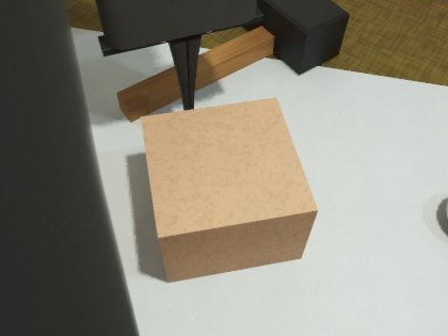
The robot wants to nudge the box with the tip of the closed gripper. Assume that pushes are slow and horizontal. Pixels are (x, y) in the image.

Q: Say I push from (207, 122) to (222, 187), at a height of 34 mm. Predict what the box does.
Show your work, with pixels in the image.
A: In the image, it goes mostly down.
The center of mass is at (222, 189).
The push's line passes through the center of mass.
Pushing down, through the center of mass, slides it with almost no turn.
Answer: It slides along with almost no turn.
